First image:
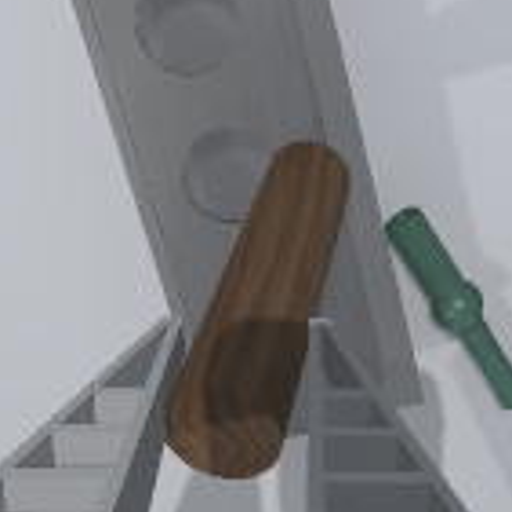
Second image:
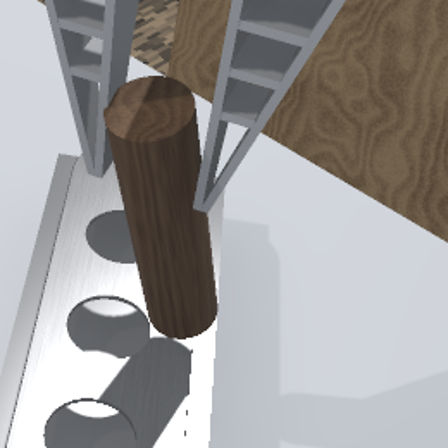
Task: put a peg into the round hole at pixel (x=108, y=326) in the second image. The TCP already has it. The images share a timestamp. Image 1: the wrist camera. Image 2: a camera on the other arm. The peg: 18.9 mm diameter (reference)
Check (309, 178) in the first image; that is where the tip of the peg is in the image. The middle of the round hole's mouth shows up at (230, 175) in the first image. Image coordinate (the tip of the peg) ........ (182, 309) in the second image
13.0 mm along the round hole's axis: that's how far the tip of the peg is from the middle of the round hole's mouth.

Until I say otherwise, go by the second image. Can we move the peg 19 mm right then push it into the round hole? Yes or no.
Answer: No. That move goes the wrong way. Swing the peg's back end 12 deg right and 10 deg farther from the camera, pivoting on its leading end. Move the peg 19 mm left. Then push it straight in.

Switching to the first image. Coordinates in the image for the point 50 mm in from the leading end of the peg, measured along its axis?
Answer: (259, 322)

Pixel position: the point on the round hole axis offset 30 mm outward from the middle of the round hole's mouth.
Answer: (218, 220)

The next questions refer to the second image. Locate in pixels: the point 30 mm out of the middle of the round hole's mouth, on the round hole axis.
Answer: (118, 251)

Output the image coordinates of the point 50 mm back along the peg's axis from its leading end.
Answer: (162, 189)

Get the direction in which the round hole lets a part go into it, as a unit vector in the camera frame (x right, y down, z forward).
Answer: [-0.06, 0.69, 0.73]

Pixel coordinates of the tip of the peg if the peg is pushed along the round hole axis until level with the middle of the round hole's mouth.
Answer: (175, 339)

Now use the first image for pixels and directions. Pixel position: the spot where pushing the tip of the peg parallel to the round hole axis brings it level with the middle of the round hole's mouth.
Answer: (309, 161)

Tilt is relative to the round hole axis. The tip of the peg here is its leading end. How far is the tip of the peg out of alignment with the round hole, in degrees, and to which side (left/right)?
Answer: 8 degrees, right

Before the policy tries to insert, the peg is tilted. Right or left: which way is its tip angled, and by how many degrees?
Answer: Right, 8 degrees
